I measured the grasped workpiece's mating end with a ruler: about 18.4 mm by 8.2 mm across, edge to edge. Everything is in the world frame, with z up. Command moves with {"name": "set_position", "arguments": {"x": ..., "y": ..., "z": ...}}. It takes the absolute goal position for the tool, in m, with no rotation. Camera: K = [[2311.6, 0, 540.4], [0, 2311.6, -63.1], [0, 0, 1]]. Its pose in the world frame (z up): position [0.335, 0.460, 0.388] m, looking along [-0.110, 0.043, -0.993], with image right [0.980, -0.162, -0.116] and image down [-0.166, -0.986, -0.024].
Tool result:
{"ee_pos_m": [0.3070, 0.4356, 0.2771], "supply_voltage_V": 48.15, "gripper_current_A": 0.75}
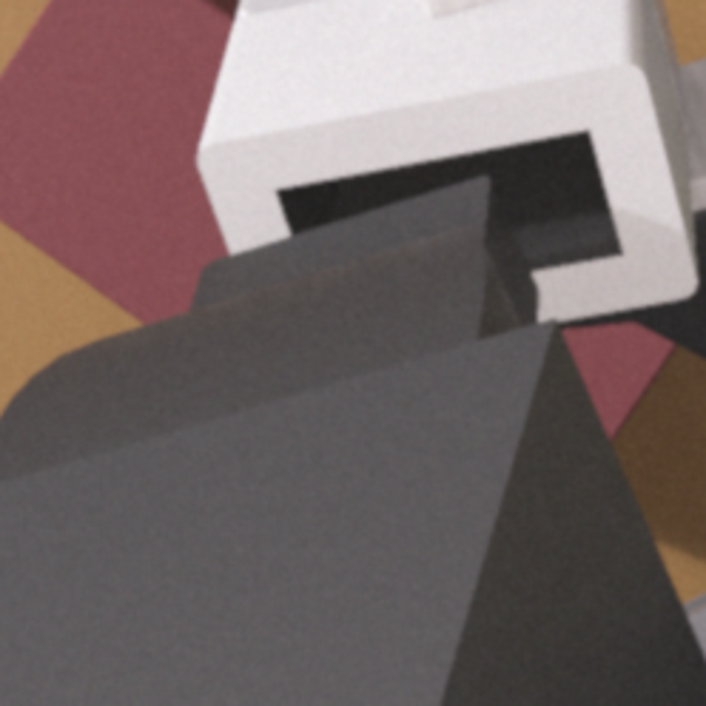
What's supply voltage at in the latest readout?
48.15 V
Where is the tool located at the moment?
[0.3070, 0.4356, 0.2771]
